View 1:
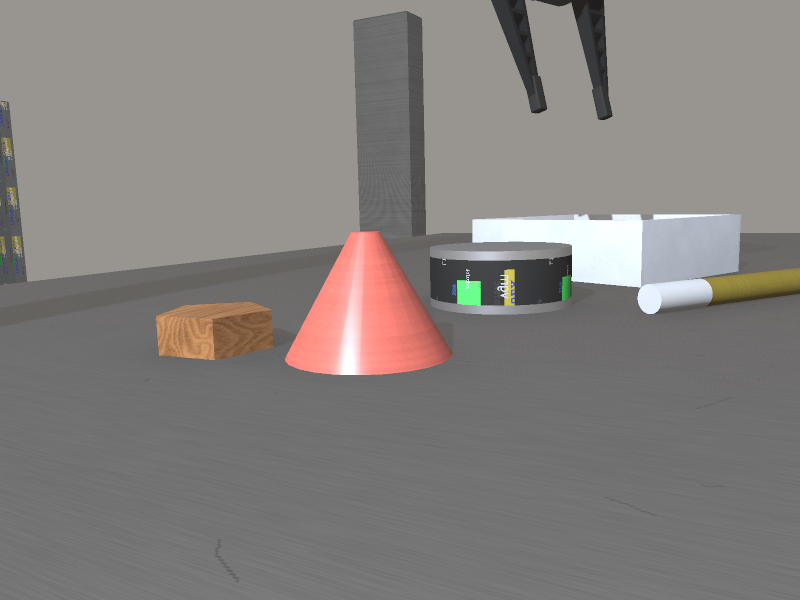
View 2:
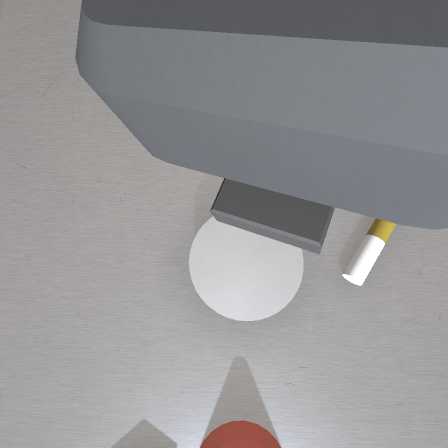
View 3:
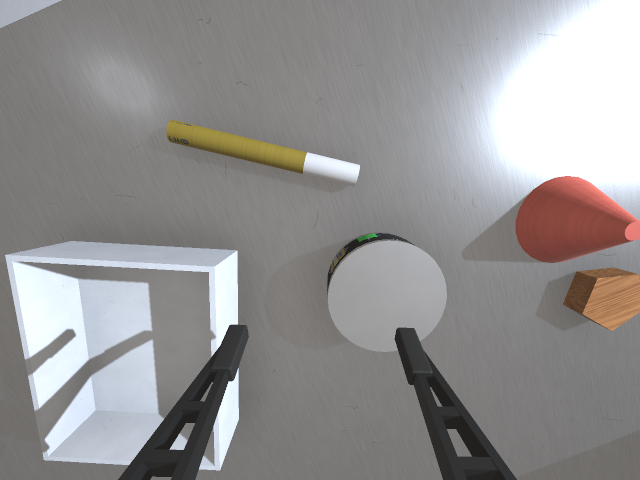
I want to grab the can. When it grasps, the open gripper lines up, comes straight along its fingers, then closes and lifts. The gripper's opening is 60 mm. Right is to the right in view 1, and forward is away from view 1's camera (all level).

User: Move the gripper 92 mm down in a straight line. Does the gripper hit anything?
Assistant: Yes.

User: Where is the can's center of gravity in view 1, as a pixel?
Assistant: (499, 274)
